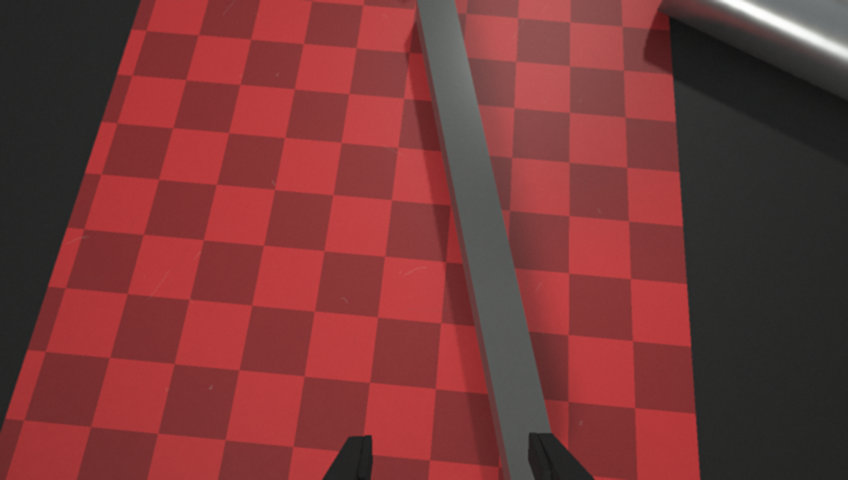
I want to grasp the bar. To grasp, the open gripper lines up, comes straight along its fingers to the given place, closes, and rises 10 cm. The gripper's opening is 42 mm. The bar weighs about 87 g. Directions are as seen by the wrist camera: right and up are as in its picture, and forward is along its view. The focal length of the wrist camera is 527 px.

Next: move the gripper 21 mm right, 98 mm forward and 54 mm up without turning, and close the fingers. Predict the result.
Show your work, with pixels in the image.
Open fingertips: [439, 245] and [531, 244]
Their height above the table: 17 mm
Way in: clear.
The fingers overlap it by 6 mm from their tips.
Width at the pads: 20 mm
Once gripped, the pads press on it about 10° from head-on.
Weight: about 87 g
Center of mass: [475, 207]
The pads can hold that.
Answer: It's held firmly, and lifts cleanly.

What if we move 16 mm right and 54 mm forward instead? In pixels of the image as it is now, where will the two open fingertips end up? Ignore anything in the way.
[428, 390] and [540, 388]

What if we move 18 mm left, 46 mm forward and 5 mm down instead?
[335, 412] and [453, 411]

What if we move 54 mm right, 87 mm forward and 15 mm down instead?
[515, 405] and [612, 403]
